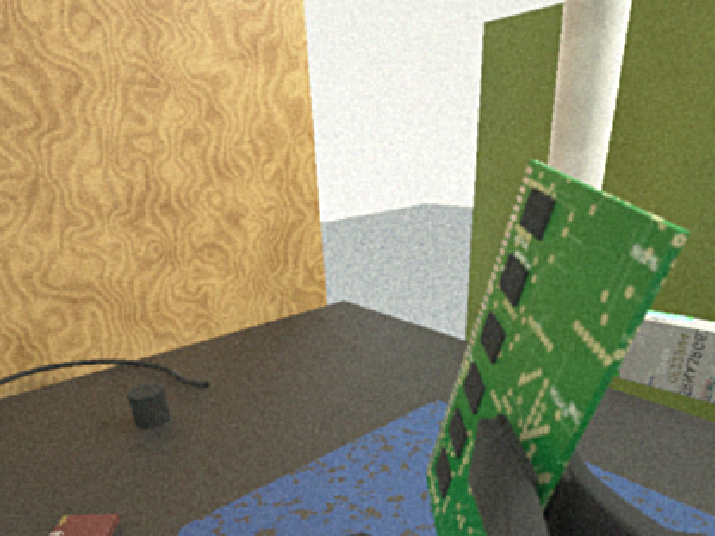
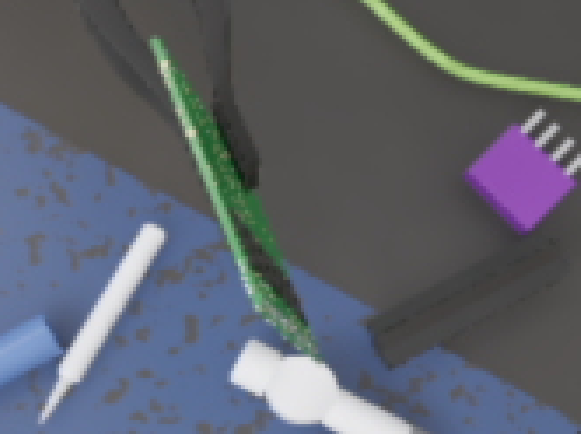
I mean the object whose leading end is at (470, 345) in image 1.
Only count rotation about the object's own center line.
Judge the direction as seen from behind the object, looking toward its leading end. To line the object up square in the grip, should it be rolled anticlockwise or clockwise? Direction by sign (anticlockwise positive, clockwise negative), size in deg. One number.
+9
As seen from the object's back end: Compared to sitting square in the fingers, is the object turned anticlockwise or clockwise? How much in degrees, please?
9° clockwise
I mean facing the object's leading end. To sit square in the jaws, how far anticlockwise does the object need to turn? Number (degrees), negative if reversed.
-9
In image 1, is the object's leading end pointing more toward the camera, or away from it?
Away
